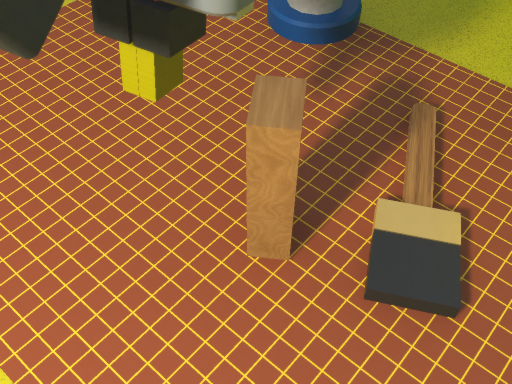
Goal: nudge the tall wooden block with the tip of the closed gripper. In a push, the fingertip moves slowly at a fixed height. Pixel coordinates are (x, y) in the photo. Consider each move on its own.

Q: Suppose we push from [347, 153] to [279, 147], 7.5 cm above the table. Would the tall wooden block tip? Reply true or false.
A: true

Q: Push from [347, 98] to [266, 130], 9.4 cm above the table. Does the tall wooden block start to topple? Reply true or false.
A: true
